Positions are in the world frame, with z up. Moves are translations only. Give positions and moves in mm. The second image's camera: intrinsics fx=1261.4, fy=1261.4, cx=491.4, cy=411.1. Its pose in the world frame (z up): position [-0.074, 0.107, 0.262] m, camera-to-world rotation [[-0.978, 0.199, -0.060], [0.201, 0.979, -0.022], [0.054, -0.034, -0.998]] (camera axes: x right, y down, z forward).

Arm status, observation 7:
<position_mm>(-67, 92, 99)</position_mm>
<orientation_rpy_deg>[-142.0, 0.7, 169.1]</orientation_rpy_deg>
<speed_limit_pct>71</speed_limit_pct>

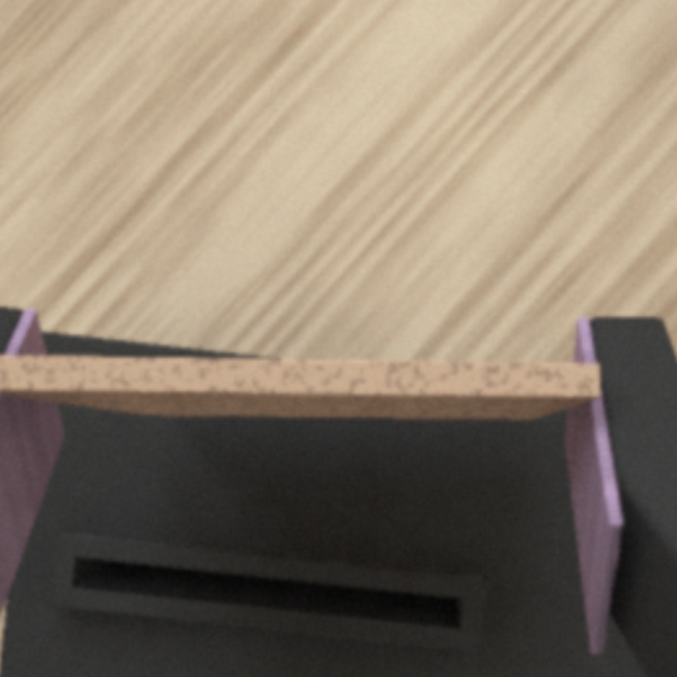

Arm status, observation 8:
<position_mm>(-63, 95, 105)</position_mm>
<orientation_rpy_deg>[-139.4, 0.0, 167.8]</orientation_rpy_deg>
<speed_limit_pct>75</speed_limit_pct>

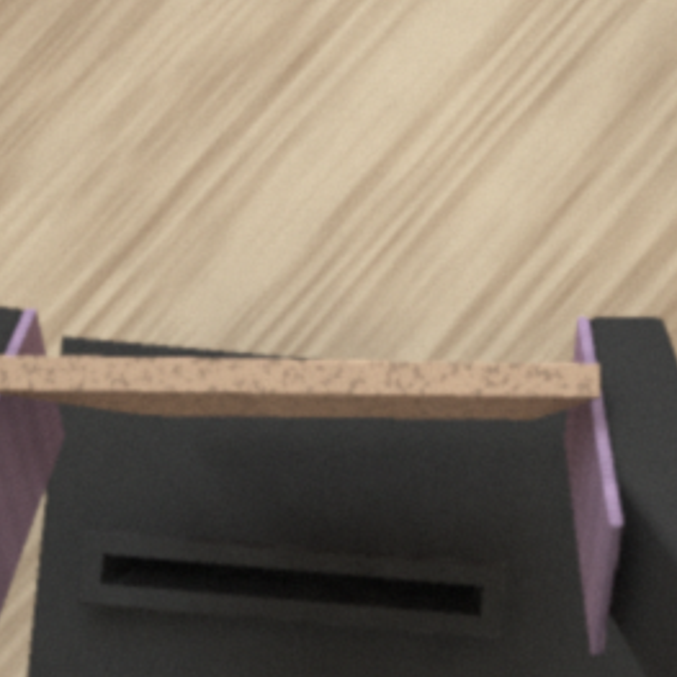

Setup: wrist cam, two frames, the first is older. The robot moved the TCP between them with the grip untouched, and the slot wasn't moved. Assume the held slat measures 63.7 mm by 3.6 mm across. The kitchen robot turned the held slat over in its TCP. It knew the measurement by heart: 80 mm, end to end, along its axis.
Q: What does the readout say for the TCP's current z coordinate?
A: 105 mm

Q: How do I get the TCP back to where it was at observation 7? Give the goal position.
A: (-67, 92, 99)

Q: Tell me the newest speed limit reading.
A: 75%

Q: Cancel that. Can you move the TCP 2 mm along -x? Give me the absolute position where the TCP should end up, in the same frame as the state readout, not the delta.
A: (-65, 95, 105)
